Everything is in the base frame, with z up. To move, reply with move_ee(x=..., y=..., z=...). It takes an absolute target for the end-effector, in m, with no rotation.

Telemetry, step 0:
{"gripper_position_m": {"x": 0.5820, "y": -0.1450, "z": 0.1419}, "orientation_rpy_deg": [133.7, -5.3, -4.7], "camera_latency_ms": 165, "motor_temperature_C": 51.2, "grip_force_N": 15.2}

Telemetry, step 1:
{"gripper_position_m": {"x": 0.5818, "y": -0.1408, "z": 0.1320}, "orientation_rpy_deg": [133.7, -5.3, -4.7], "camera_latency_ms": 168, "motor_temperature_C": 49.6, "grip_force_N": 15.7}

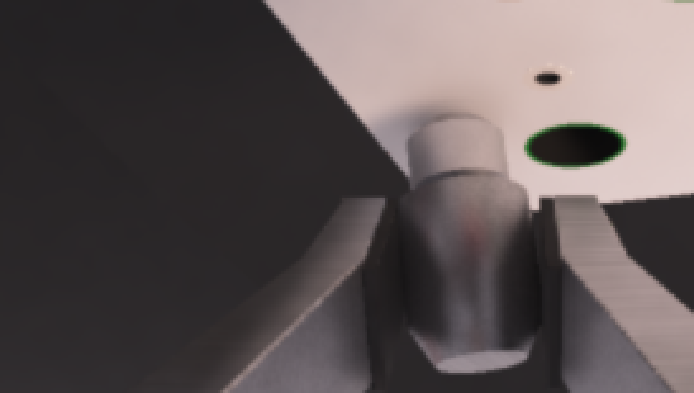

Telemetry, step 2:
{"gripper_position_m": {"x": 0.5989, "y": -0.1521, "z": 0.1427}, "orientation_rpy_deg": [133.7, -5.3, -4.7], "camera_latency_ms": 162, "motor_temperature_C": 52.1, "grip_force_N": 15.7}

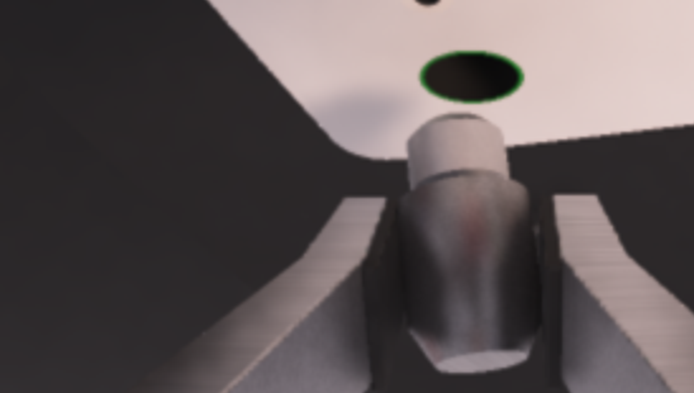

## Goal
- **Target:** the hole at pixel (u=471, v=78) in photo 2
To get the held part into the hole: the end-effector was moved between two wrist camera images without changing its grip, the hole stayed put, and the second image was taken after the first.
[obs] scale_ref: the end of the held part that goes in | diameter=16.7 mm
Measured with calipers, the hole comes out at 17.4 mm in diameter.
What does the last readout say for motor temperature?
52.1 C
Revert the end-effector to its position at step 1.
move_ee(x=0.5818, y=-0.1408, z=0.1320)
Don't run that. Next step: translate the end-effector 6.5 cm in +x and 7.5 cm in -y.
move_ee(x=0.6639, y=-0.2271, z=0.1427)
